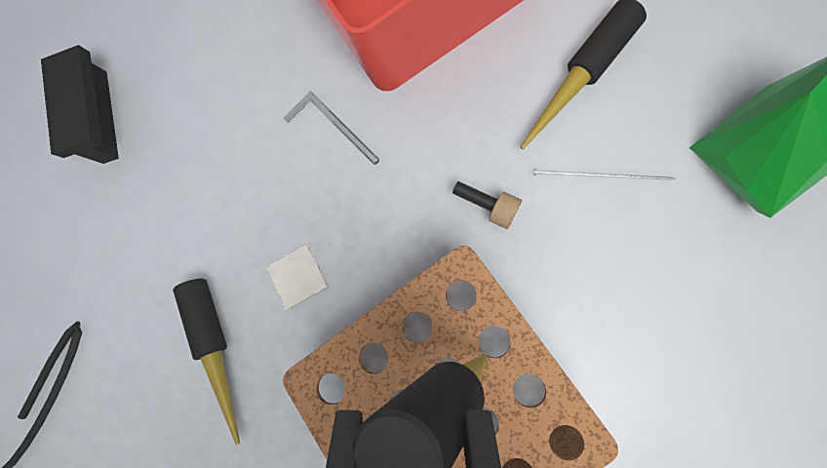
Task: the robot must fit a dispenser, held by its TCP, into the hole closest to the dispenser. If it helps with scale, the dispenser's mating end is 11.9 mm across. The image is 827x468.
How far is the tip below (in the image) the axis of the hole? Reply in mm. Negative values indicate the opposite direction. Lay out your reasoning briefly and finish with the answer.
Tip at [484, 356], hole at [494, 341]
Gap along the axis ≈ 9.1 mm
Pushed straight in, it lands at [484, 353]
Its miss has a component of 11.7 px down in the image
Scale that way ≈ 2.37 px/mm
Offset = 11.7 / 2.37 = 4.9 mm
Answer: 4.9

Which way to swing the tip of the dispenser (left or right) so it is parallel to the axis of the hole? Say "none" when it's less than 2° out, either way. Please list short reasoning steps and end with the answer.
Tip at [484, 356]
50 mm back along its center line: [455, 390]
If it were straight, that would be at [484, 382]
The difference has a component of 29.3 px left
At about 3.39 px/mm, that's 29.3 / 3.39 = 8.6 mm
Its tail end leans asin(8.6 / 50) = 10° that way, so its tip points right
Answer: Left

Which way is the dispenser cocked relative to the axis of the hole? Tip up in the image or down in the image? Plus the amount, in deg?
Up, 3°

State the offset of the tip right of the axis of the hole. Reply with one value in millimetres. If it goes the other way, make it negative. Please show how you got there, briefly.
Tip at [484, 356], hole at [494, 341]
Gap along the axis ≈ 9.1 mm
Pushed straight in, it lands at [484, 353]
Its miss has a component of 10.1 px left
Scale that way ≈ 2.35 px/mm
Offset = 10.1 / 2.35 = 4.3 mm
Answer: -4.3

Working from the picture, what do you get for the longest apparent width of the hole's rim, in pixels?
33 px

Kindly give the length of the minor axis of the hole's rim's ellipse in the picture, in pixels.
31 px

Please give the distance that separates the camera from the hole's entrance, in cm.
19.1 cm

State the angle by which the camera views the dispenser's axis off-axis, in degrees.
16°

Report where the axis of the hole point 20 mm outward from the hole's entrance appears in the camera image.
[495, 348]

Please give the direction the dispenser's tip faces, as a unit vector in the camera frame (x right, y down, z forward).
[0.33, 0.07, 0.94]

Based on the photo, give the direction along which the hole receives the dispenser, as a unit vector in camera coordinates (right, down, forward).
[0.17, 0.13, 0.98]
